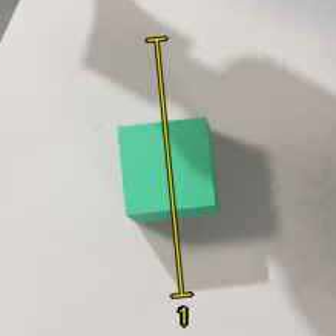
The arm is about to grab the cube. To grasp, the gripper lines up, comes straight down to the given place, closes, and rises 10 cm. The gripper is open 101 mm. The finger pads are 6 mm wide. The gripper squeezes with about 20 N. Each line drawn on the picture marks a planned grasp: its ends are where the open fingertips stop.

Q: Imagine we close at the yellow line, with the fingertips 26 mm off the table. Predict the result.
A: It's held firmly, and lifts cleanly.
